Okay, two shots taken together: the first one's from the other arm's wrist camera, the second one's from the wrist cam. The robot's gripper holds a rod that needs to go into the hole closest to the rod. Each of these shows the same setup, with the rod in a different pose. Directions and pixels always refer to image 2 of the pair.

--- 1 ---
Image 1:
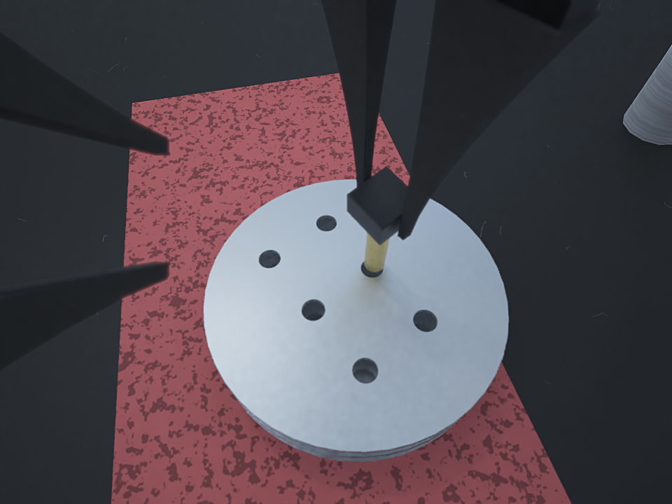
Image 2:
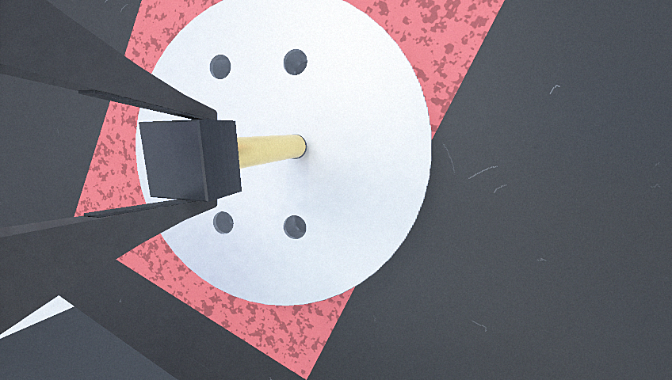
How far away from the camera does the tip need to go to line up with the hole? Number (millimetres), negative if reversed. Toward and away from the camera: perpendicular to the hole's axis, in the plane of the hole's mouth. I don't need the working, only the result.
1.7
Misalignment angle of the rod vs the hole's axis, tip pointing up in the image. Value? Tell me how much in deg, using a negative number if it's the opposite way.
9
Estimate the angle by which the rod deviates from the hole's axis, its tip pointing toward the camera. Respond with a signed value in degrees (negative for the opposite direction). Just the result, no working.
7
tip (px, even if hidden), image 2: (296, 145)
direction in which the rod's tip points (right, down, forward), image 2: [0.34, -0.20, 0.92]

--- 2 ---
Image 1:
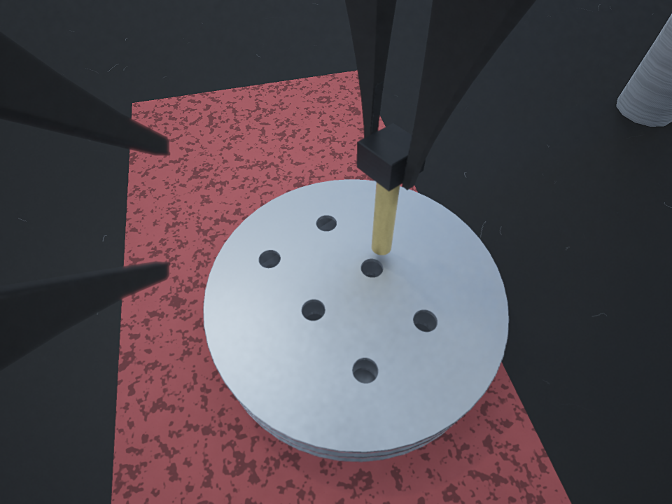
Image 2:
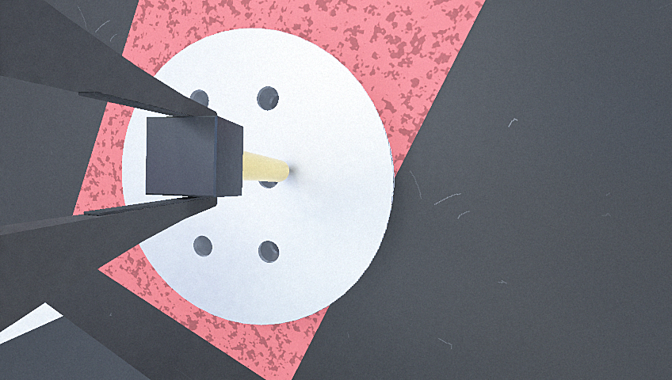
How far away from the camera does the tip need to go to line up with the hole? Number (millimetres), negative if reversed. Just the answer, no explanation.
10.2
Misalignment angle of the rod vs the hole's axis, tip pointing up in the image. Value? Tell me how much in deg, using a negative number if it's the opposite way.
-4
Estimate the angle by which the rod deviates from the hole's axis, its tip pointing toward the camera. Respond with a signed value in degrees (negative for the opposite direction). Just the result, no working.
-2
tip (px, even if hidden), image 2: (279, 171)
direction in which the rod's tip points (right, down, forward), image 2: [0.18, -0.01, 0.98]

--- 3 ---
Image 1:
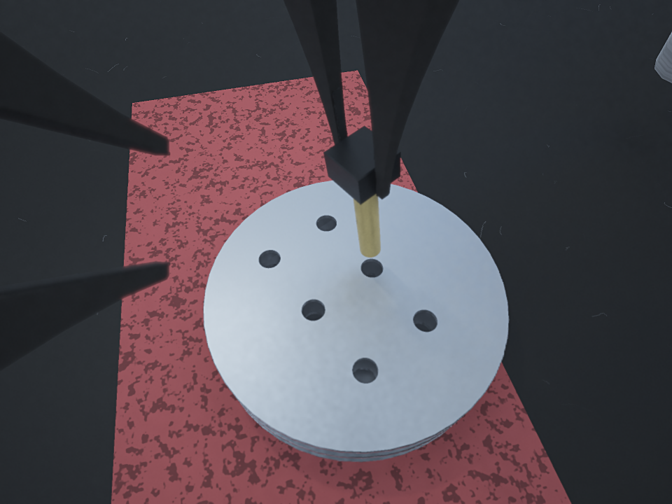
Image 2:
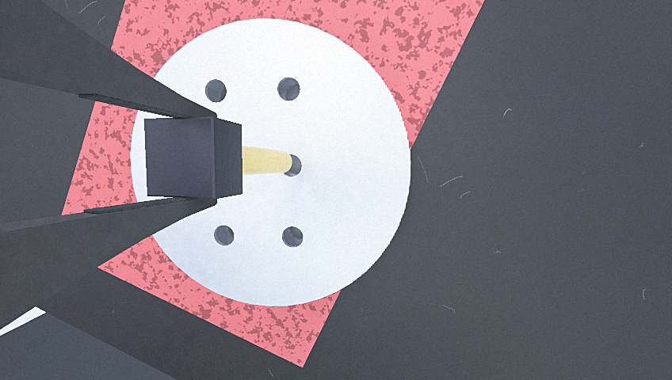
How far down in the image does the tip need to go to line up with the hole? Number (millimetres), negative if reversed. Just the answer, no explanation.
2.7
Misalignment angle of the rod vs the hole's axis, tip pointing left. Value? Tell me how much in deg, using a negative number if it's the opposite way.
-7
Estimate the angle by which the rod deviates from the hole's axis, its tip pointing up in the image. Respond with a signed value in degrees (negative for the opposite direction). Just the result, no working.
-3
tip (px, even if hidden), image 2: (282, 161)
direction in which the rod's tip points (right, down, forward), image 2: [0.21, -0.08, 0.97]

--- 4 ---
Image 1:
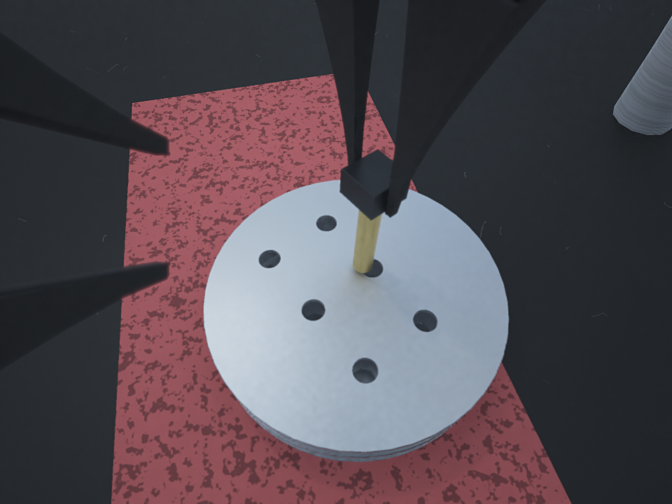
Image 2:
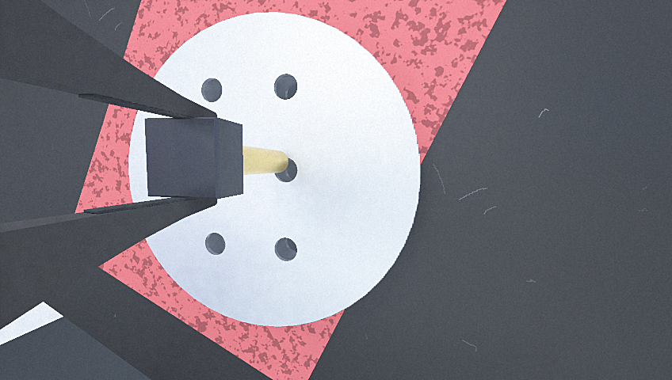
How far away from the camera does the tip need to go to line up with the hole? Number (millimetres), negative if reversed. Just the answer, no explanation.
-3.7
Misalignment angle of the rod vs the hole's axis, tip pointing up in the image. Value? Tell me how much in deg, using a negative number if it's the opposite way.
0
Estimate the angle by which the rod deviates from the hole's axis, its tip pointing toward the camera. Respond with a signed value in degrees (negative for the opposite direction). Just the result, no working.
-2
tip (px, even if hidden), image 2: (278, 161)
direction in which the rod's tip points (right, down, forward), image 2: [0.17, -0.08, 0.98]
